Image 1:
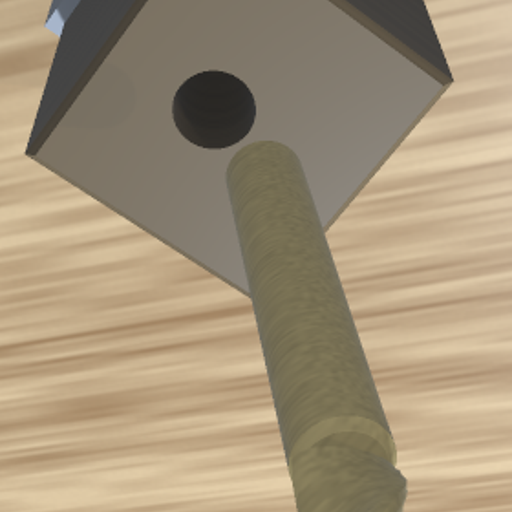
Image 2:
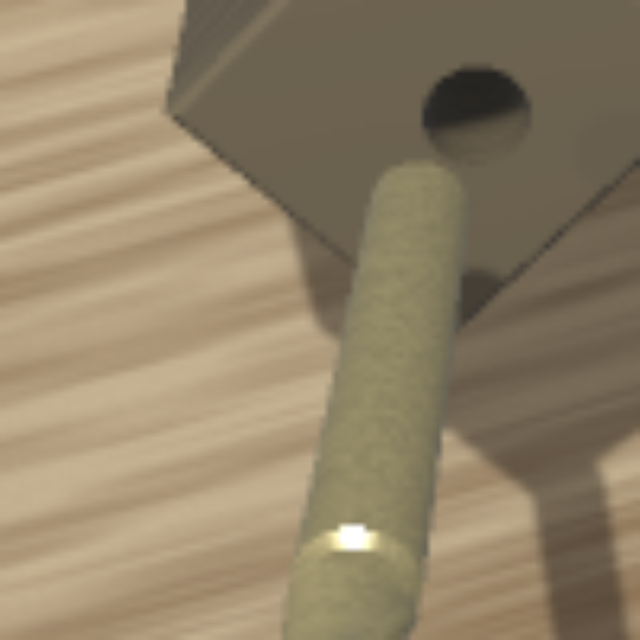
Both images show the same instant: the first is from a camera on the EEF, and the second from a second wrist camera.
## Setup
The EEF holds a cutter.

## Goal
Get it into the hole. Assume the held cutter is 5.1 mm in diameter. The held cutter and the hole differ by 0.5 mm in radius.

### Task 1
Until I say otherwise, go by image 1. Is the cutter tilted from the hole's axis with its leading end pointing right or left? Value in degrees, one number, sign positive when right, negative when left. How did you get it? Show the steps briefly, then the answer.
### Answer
Leading end at (263,173)
30 mm back along its center line: (332,424)
If it were straight, that would be at (276,427)
The difference has a component of 56.1 px right
At about 20.6 px/mm, that's 56.1 / 20.6 = 2.7 mm
Its back end leans asin(2.7 / 30) = 5° that way, so its leading end points left
Answer: -5
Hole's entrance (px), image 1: (214,110)
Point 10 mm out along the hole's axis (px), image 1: (212,166)
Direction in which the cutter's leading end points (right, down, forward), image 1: [-0.14, -0.49, 0.86]
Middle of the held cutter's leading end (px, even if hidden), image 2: (420,203)
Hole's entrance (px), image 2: (477,116)
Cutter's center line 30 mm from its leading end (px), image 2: (364,536)
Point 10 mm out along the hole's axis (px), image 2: (484,197)
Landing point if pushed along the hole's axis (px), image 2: (417,111)
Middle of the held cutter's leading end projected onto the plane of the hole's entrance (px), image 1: (260,109)
